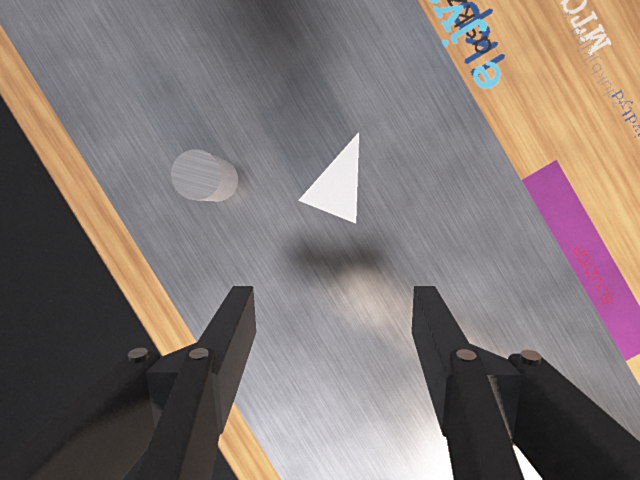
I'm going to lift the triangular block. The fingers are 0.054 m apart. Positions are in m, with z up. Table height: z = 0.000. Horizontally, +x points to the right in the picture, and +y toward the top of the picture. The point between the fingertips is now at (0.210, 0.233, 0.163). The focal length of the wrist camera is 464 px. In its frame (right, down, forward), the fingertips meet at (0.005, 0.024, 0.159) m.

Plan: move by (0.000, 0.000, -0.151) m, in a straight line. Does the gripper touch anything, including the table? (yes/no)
no

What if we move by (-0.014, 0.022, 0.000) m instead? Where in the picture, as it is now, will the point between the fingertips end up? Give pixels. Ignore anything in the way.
(293, 247)

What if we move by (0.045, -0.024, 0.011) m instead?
(474, 392)
